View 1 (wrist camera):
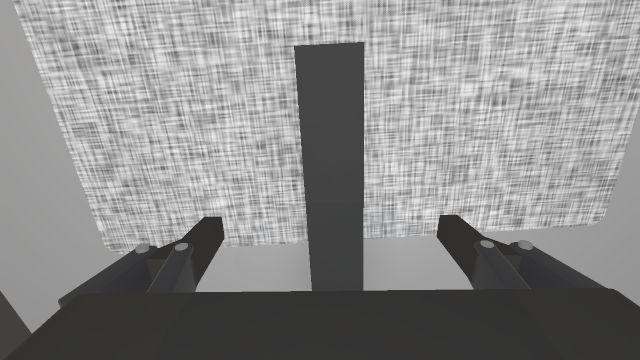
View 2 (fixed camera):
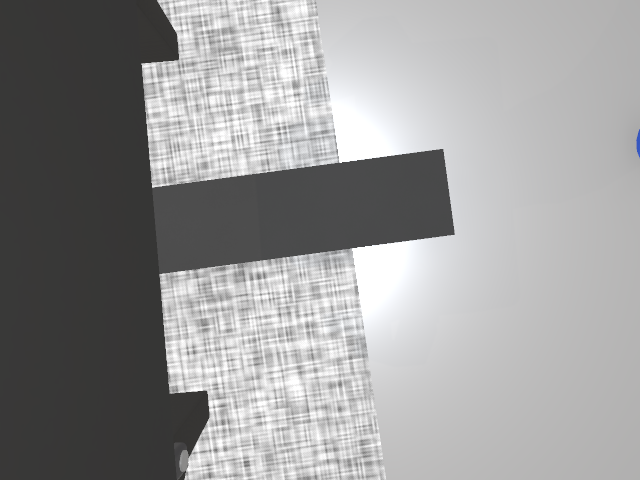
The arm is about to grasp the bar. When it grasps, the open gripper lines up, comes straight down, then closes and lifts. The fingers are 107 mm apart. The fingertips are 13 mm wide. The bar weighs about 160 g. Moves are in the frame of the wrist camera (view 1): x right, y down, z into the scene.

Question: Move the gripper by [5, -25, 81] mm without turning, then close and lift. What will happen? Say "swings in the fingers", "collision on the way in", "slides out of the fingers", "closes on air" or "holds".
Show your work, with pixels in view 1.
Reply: Open fingertips: [265, 178] and [401, 177]
Their height above the table: 3 mm
Way in: clear.
The fingers overlap it by 17 mm from their tips.
Width at the pads: 43 mm
Once gripped, the pads press on it head-on.
Weight: about 160 g
Center of mass: [333, 190], 8 mm horizontally from the middle of where it's gripped
The pads can hold that.
Answer: holds

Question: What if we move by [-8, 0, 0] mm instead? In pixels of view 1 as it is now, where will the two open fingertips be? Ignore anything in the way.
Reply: [207, 228] and [422, 226]

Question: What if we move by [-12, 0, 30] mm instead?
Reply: [220, 219] and [397, 218]

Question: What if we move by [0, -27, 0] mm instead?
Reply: [223, 173] and [437, 172]

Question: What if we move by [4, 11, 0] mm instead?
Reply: [231, 250] and [445, 248]

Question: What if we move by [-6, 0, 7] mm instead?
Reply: [216, 225] and [420, 223]

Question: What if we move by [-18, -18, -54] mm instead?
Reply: [102, 199] and [451, 196]

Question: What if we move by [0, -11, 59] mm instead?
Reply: [251, 197] and [403, 196]

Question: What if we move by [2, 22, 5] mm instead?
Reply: [231, 268] and [438, 266]
